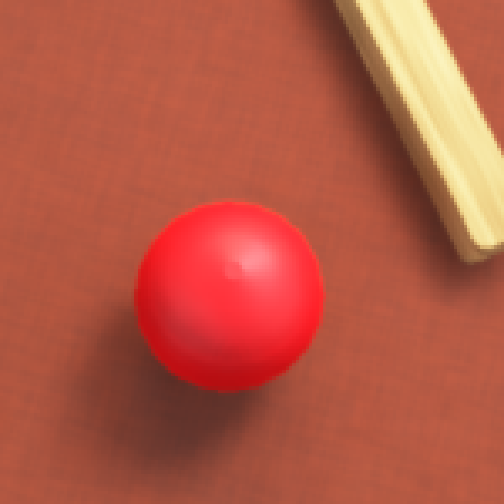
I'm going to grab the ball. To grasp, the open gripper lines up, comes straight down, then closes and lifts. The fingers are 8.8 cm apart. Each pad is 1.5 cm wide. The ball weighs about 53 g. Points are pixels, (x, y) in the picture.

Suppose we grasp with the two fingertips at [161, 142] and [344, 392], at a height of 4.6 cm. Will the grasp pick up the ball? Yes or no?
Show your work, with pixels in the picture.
Way in: clear.
The fingers overlap it by 0.9 cm from their tips.
They meet a corner or a slope.
That's too steep for friction to hold.
Answer: No
